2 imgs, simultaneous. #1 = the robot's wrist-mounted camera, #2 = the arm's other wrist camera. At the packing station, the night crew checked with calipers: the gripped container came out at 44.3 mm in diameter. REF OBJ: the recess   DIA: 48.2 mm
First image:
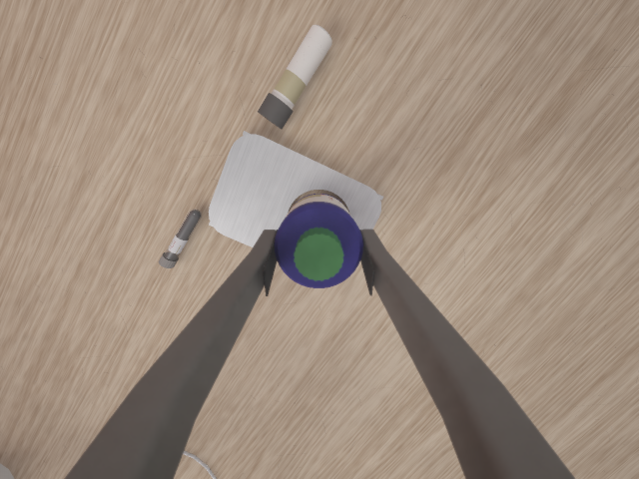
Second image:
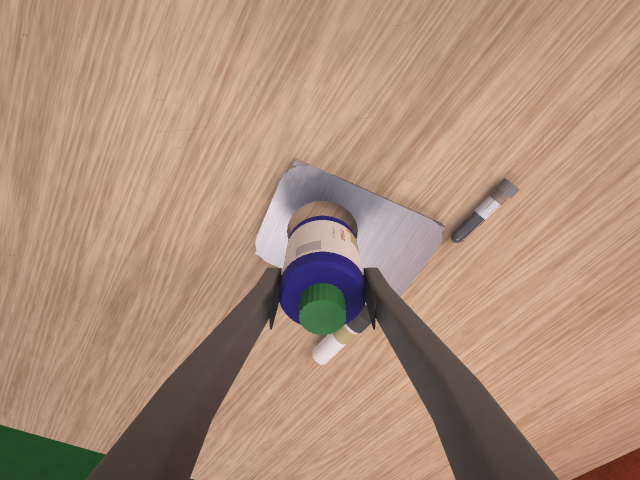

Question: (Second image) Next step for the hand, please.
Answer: It's lined up and straight, so slide it straight in.
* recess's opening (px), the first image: (318, 221)
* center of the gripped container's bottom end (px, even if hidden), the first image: (318, 224)
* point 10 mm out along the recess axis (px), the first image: (318, 224)
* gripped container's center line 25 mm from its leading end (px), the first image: (318, 234)
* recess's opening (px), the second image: (322, 233)
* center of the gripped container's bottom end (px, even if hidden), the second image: (322, 245)
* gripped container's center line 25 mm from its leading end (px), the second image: (322, 268)
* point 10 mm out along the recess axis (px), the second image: (322, 240)
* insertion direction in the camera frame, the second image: [0.00, -0.49, 0.87]
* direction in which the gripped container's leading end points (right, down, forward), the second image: [0.00, -0.49, 0.87]
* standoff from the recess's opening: 14.2 mm
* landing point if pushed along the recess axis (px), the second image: (322, 234)
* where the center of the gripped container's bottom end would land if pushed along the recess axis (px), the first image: (318, 220)
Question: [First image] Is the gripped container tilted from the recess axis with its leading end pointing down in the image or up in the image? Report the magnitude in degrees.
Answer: 0.0°
